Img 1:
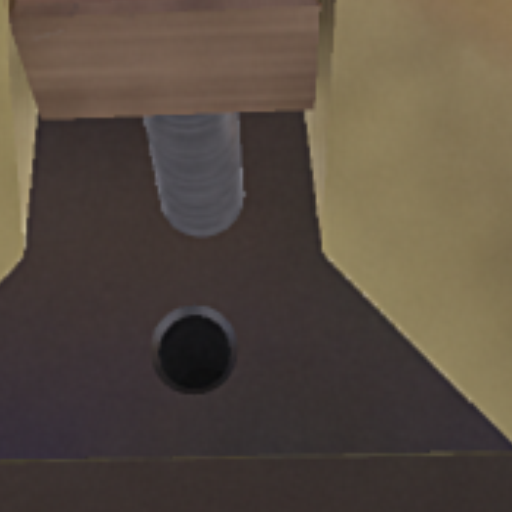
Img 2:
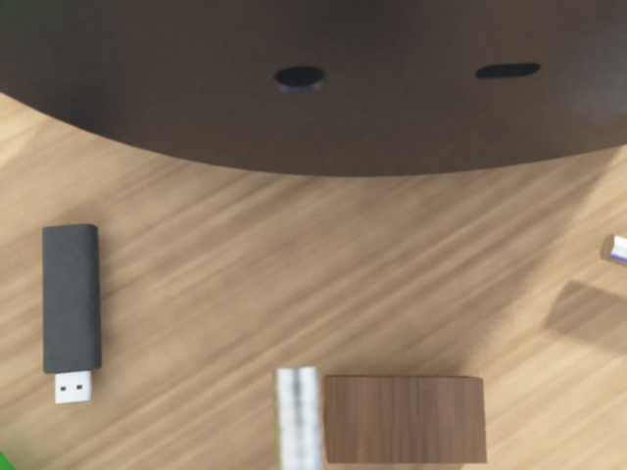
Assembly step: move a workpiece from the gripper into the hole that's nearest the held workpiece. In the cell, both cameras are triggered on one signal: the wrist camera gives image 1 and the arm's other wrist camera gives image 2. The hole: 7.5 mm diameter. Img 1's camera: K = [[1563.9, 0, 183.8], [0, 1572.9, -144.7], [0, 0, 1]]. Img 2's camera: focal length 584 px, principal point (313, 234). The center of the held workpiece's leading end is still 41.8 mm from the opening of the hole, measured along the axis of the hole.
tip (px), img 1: (201, 195)
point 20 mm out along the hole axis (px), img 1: (180, 290)
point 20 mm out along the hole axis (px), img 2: (308, 210)

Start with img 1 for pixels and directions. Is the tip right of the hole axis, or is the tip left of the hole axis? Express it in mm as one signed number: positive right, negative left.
+3

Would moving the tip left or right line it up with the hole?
left
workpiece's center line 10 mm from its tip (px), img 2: (299, 444)
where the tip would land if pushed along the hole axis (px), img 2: (278, 84)
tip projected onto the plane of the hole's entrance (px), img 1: (225, 339)
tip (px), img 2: (296, 368)
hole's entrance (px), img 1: (194, 349)
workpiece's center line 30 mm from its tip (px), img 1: (181, 33)

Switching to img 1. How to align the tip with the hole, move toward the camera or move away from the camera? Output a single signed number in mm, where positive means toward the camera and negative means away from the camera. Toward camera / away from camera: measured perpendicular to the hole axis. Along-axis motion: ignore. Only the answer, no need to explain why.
0
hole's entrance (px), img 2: (299, 80)

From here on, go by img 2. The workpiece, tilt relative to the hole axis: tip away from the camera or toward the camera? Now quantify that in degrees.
0°

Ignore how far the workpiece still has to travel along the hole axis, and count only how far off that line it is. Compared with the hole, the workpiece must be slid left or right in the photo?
Right
